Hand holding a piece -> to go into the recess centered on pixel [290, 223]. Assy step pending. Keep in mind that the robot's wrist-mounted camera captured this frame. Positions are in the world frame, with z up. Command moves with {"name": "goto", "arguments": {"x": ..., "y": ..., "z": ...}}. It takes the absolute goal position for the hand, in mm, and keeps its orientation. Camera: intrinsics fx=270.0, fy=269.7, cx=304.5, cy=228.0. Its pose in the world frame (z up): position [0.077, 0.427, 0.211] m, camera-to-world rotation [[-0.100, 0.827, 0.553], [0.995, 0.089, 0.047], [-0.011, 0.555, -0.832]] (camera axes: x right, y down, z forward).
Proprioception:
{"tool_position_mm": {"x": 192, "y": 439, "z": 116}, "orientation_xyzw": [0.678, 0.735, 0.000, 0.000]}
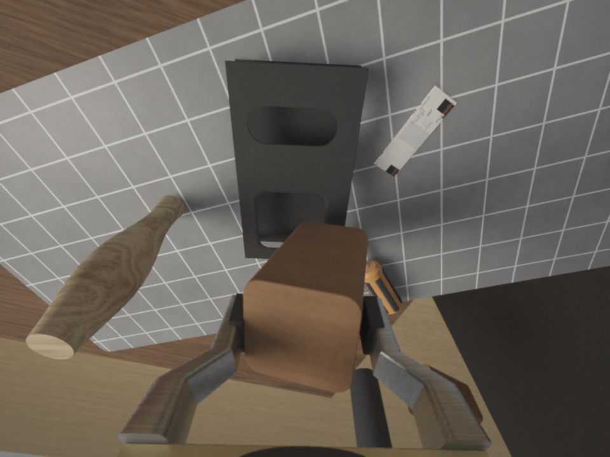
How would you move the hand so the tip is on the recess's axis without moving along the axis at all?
{"name": "goto", "arguments": {"x": 182, "y": 408, "z": 116}}
